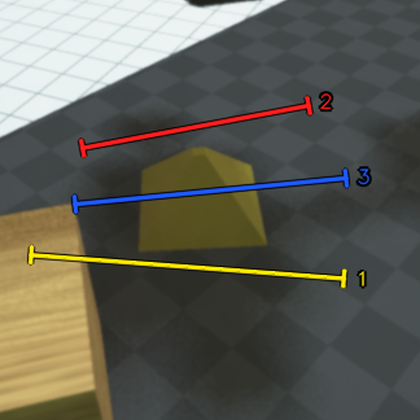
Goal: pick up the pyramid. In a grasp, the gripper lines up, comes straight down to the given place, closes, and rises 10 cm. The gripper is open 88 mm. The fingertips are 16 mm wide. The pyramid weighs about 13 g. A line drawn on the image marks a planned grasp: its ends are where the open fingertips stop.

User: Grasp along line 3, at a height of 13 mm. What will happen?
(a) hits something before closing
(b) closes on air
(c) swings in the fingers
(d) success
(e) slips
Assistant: e
